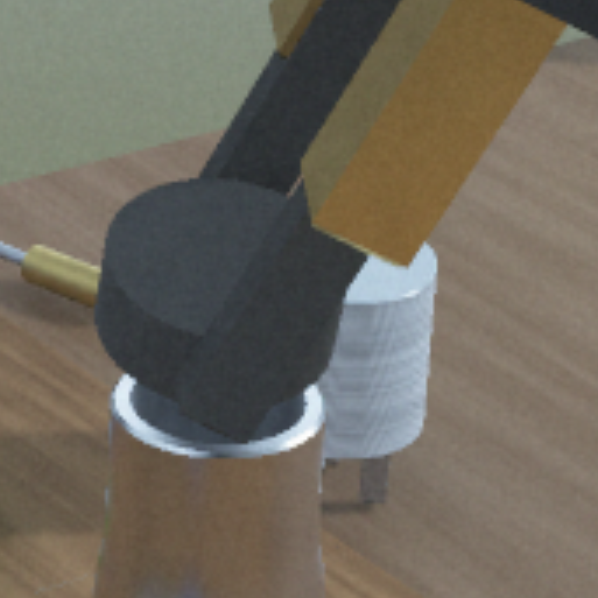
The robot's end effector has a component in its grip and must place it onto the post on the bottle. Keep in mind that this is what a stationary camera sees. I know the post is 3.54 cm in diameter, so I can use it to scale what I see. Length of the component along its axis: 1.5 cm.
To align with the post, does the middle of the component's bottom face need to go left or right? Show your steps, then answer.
Leading end at (214, 327), post at (218, 399)
Gap along the axis ≈ 13.8 mm
Pushed straight on, it lands at (210, 401)
Its miss has a component of 7.0 px left
Scale that way ≈ 6.13 px/mm
Offset = 7.0 / 6.13 = 1.1 mm
Answer: right
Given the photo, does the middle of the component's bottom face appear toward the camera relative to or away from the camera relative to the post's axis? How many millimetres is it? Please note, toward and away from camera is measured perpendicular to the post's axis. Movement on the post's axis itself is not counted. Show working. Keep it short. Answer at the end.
Leading end at (214, 327), post at (218, 399)
Gap along the axis ≈ 13.8 mm
Pushed straight on, it lands at (210, 401)
Its miss has a component of 2.5 px toward the camera
Scale that way ≈ 3.03 px/mm
Offset = 2.5 / 3.03 = 0.8 mm
Answer: toward, 0.8 mm
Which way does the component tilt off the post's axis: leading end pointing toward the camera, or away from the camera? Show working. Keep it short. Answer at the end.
If it were straight, the component would be seen about 62° from end-on
It's seen about 48° from end-on
Its top leans 62 - 48 = 14° toward the camera, so its leading end points away from the camera
Answer: away
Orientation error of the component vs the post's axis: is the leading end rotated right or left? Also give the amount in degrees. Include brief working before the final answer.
Leading end at (214, 327)
10 mm back along its center line: (223, 281)
If it were straight, that would be at (216, 272)
The difference has a component of 6.7 px right
At about 6.29 px/mm, that's 6.7 / 6.29 = 1.1 mm
Its top leans asin(1.1 / 10) = 6° that way, so its leading end points left
Answer: left, 6°
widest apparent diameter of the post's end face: 207 px
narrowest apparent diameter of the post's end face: 102 px
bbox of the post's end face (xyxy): [114, 349, 321, 452]
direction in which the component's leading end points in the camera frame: [-0.09, 0.75, 0.65]
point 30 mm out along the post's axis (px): (225, 235)
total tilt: 15°
